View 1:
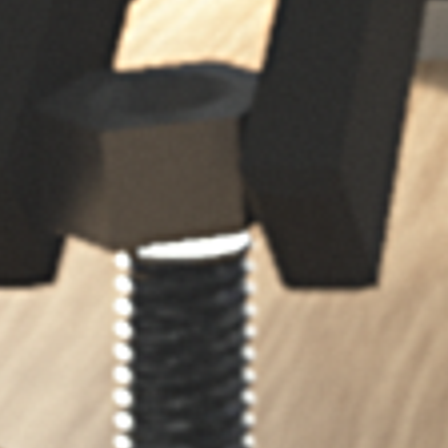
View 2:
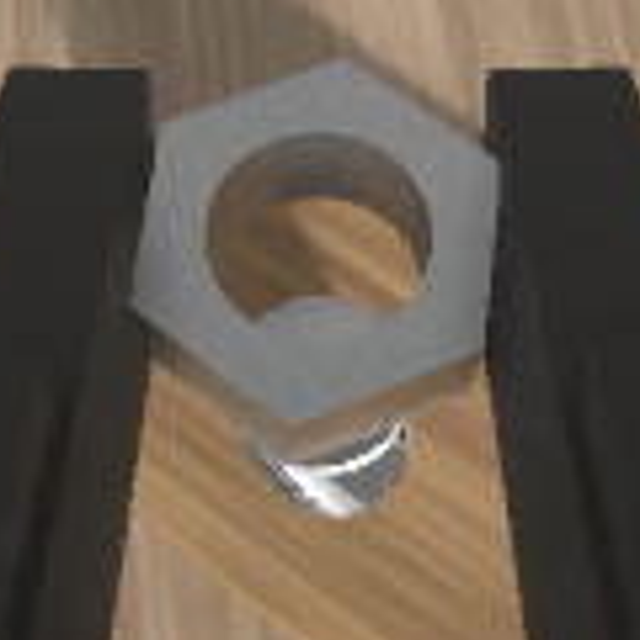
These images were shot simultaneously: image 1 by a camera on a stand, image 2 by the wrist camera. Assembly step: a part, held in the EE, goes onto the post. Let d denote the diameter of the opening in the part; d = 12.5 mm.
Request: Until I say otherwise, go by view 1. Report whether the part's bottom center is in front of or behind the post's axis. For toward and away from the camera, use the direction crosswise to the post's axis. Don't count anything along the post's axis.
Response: in front
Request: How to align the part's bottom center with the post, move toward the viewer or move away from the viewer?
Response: away
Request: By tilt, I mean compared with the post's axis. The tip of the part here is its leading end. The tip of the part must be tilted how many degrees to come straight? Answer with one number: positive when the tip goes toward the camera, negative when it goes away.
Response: +4.9°
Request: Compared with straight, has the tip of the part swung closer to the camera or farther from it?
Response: farther
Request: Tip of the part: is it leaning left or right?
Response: Right.
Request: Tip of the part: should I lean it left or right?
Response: Left.
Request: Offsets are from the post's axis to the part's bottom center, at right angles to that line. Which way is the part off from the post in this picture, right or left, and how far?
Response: Left, 1.6 mm
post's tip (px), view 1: (186, 239)
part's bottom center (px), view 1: (168, 211)
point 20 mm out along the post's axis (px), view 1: (187, 7)
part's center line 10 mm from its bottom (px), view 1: (161, 95)
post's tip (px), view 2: (320, 383)
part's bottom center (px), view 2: (318, 292)
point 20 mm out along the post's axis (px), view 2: (306, 319)
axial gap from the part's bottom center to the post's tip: 3.6 mm
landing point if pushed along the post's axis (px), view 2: (320, 304)
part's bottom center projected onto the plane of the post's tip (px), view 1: (168, 253)
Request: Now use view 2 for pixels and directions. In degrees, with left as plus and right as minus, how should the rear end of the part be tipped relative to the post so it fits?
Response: +2.1°
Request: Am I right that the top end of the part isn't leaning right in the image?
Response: No
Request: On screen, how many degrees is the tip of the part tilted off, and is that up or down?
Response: 5.8°, down
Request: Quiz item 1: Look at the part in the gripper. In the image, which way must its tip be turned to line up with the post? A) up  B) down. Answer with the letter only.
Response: A
